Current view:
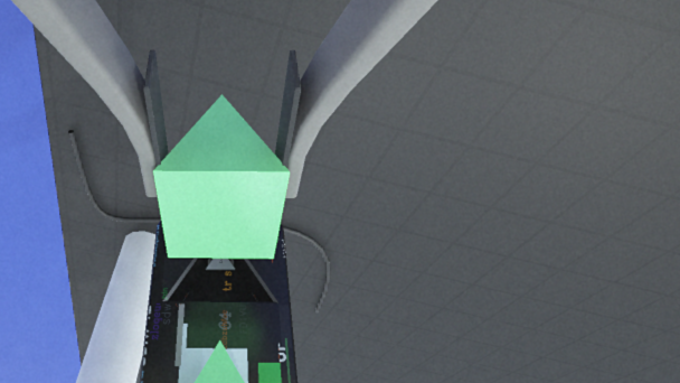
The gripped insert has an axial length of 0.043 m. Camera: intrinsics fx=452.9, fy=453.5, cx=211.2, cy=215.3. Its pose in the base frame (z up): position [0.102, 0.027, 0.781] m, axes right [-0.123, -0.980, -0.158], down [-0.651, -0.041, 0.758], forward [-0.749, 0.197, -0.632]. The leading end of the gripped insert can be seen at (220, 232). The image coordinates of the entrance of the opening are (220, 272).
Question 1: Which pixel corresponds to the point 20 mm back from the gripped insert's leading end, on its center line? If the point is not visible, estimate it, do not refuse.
(221, 196)
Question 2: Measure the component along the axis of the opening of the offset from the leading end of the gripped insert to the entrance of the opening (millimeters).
28
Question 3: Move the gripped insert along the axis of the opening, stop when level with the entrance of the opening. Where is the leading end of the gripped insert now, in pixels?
(220, 272)
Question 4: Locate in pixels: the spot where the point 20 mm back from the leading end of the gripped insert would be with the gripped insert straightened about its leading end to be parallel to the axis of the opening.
(221, 196)
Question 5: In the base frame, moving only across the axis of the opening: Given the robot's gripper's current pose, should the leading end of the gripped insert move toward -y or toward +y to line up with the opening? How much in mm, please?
0 mm
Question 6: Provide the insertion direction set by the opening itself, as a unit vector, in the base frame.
[-0.99, 0.12, -0.06]
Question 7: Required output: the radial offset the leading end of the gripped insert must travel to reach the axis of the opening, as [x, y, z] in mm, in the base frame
[0.0, 0.0, 0.0]
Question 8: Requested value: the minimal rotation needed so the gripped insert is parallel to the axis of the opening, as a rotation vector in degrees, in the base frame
[0, 0, 0]
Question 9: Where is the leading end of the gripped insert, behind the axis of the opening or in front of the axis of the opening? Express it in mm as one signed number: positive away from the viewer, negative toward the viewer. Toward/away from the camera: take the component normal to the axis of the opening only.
0
